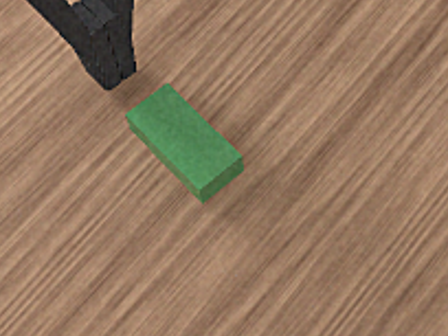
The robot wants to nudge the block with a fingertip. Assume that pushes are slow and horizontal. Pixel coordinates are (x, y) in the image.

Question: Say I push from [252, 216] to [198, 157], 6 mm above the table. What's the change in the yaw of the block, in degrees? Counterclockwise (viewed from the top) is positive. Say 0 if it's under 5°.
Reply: 0
